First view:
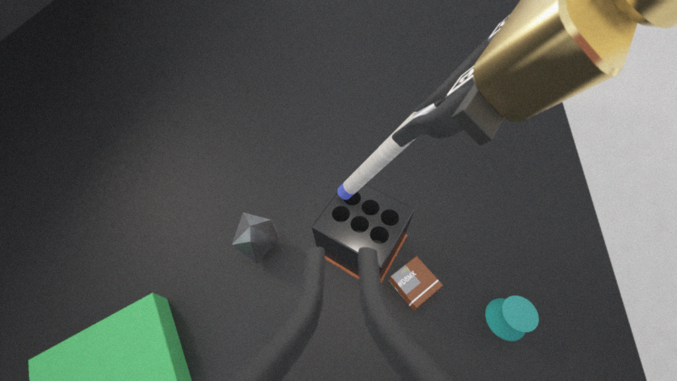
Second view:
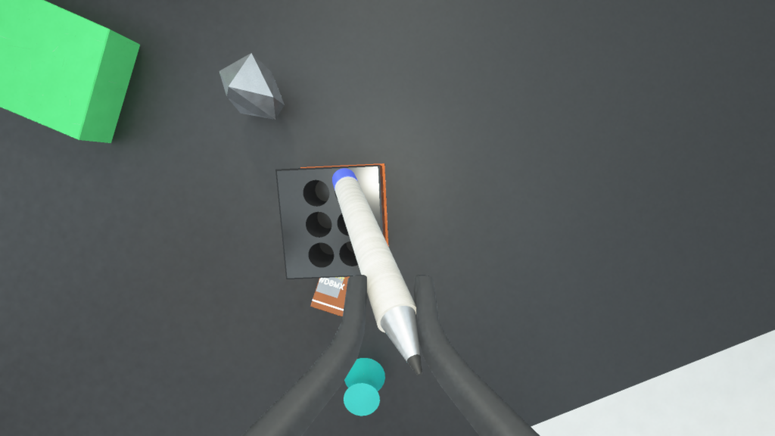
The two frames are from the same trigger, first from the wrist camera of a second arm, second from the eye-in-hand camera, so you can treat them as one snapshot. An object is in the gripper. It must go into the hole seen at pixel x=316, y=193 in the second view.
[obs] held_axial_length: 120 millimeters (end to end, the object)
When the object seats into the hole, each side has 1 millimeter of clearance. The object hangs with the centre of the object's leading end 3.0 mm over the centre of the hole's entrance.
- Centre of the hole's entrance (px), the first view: (340, 213)
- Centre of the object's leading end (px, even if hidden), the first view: (343, 193)
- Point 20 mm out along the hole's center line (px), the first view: (340, 202)
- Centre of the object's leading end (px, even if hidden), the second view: (343, 178)
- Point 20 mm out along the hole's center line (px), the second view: (307, 196)
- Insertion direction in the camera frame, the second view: [0.00, -0.15, 0.99]
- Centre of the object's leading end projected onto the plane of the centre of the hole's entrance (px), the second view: (344, 178)
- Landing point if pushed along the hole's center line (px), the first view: (343, 195)
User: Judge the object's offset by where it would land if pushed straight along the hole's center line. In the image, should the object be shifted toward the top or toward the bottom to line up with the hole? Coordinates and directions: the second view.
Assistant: Toward the bottom
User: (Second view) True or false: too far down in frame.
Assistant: False
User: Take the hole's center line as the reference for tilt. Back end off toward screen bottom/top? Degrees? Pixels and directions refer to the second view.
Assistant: Toward screen bottom, 24°
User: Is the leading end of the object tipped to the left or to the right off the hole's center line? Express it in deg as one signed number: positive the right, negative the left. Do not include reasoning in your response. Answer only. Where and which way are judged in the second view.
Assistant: -17
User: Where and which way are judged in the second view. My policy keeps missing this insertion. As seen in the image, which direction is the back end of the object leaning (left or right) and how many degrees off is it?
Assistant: Right, 17 degrees
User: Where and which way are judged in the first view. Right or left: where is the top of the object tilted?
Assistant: right
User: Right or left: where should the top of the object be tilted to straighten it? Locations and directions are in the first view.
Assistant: left
